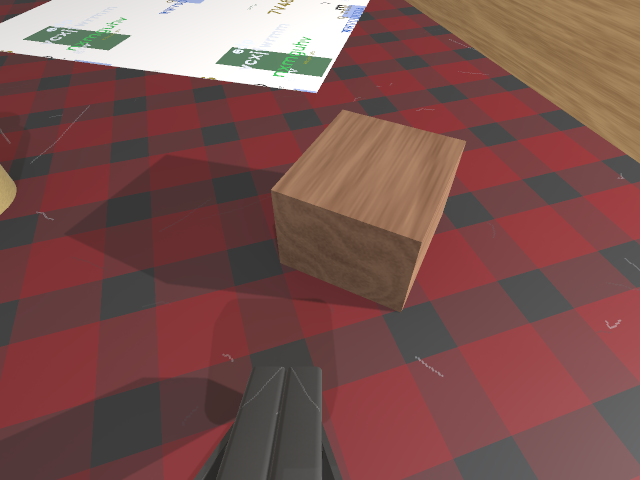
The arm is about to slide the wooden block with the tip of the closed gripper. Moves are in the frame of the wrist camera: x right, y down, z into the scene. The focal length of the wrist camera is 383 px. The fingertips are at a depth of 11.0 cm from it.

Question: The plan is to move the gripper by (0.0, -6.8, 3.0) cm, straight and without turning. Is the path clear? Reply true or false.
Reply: false
